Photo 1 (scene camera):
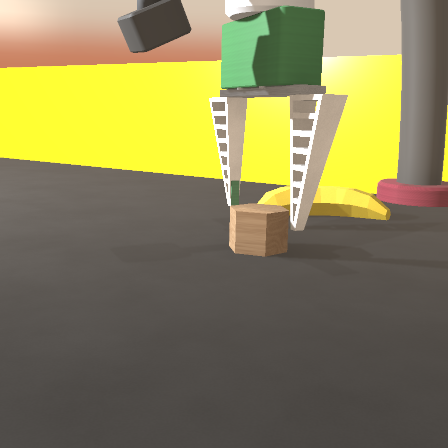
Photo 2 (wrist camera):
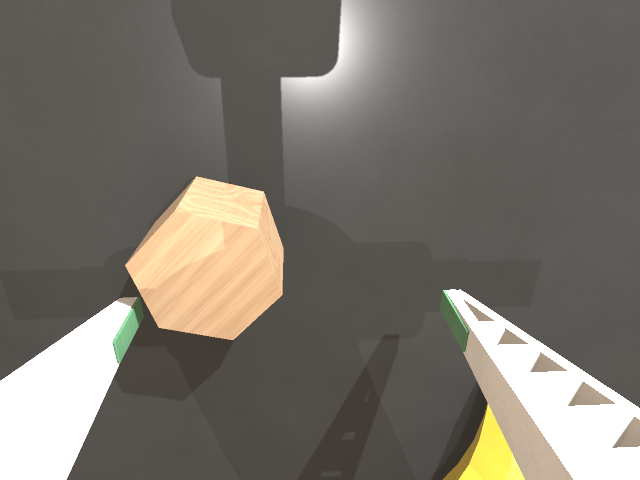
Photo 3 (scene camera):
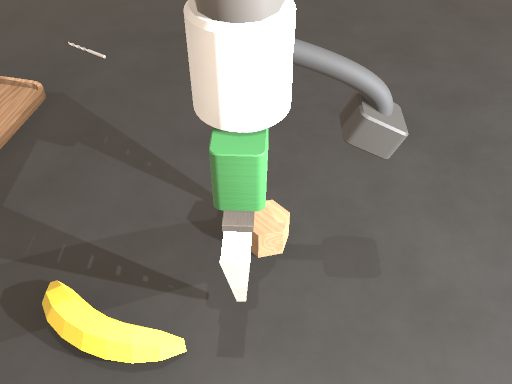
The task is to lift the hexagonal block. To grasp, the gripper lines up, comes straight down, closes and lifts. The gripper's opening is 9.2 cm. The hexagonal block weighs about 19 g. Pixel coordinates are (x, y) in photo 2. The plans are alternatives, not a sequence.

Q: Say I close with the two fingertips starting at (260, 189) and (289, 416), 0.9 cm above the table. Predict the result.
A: A finger catches its edge, and pushes it aside.

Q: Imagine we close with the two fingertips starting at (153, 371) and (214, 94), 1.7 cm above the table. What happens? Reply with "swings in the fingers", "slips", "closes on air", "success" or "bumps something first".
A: success

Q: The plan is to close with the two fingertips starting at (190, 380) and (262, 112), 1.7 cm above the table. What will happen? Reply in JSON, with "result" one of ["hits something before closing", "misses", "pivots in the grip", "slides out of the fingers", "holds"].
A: {"result": "holds"}

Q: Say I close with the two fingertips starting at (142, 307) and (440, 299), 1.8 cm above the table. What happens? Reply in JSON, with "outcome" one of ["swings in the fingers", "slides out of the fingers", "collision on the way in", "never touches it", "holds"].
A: {"outcome": "slides out of the fingers"}

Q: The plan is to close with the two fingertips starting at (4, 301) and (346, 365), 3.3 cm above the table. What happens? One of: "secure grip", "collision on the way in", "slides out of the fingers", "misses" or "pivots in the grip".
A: misses

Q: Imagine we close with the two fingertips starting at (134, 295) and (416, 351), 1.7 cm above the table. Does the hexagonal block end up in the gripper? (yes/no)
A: no

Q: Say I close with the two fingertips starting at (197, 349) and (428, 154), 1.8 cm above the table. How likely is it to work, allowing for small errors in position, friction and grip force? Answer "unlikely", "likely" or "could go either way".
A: unlikely

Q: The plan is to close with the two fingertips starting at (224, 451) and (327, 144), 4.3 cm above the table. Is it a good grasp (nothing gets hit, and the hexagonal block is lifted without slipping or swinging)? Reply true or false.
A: false
